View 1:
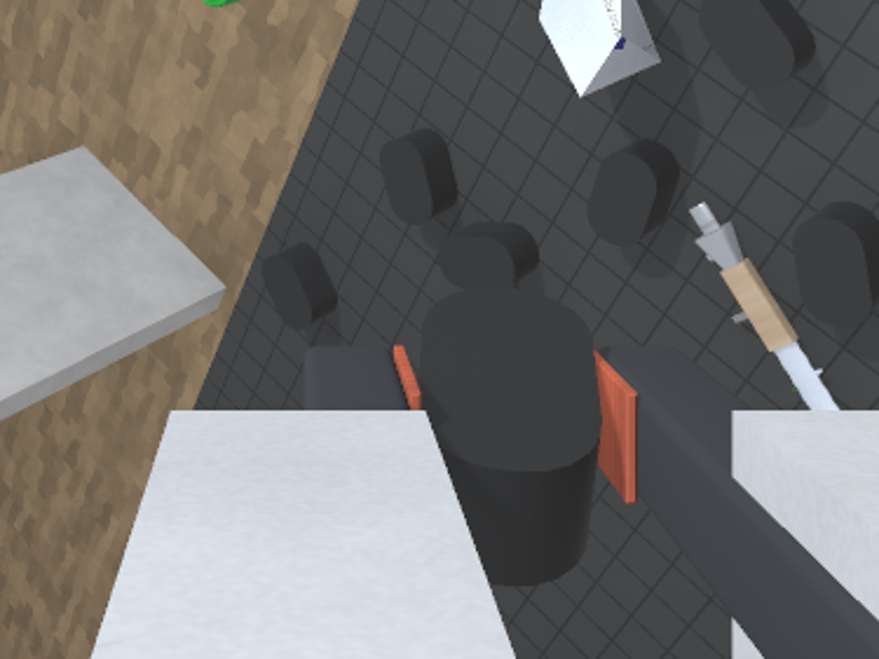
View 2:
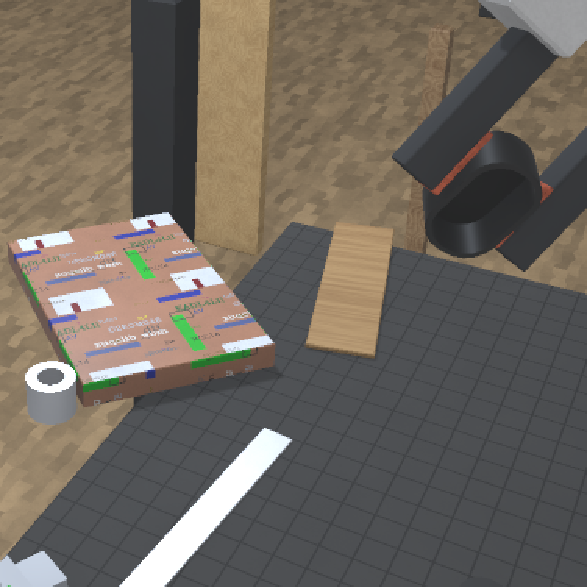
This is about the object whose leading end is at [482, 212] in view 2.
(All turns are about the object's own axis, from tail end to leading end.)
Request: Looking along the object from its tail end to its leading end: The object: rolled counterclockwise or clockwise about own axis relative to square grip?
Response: clockwise
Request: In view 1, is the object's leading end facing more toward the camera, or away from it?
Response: away
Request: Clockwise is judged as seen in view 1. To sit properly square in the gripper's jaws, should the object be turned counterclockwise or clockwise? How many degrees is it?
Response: 8° counterclockwise
